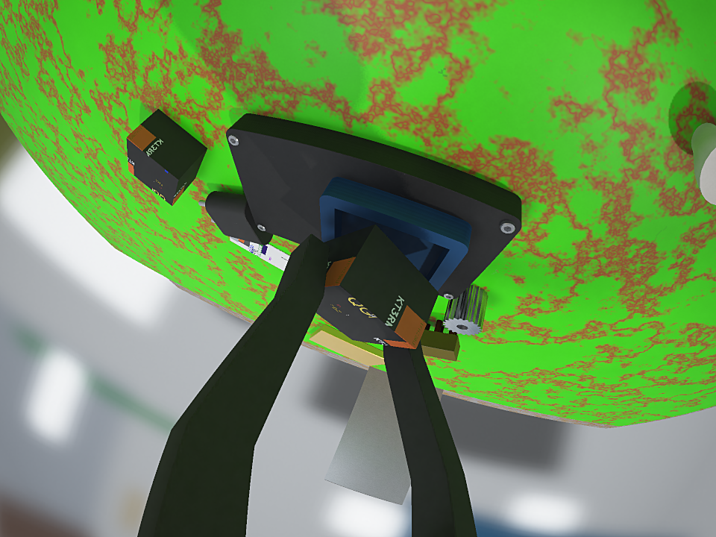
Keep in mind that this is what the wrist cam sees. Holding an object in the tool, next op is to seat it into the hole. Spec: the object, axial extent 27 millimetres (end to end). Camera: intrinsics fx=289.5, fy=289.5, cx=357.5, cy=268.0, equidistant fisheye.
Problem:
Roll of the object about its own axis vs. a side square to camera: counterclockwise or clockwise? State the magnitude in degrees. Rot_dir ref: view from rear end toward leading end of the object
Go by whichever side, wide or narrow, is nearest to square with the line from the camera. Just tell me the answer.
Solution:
Clockwise, 31 deg
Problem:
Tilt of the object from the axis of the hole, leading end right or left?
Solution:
Right
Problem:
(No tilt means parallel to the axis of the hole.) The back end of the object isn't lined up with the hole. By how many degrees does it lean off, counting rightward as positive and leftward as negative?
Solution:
-6°
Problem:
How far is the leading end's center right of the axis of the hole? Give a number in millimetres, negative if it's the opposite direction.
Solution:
-2
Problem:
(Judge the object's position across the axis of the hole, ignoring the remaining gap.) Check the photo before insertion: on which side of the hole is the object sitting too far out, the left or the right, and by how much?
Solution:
The left, 2 mm
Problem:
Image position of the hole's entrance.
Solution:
[383, 258]
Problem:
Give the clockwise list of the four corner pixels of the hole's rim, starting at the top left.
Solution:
[334, 208], [449, 249], [418, 296], [334, 265]
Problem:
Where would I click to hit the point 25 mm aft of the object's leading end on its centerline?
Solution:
[349, 315]
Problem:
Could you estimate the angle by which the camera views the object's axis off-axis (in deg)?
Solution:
62 deg
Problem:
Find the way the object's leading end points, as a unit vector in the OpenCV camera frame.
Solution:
[0.45, -0.78, 0.44]
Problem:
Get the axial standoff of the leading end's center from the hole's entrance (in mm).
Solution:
6 mm
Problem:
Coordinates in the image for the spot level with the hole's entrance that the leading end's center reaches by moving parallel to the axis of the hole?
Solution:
[379, 256]
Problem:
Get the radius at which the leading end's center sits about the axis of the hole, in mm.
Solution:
2 mm
